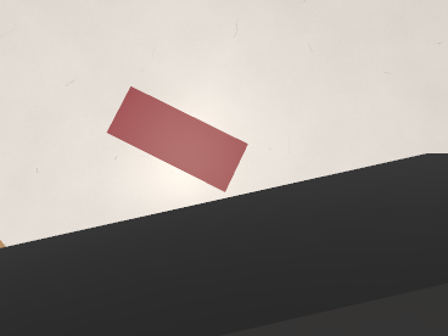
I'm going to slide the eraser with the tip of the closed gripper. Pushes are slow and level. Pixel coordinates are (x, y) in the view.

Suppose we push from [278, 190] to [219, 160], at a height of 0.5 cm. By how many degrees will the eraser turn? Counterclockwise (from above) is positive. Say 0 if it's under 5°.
0
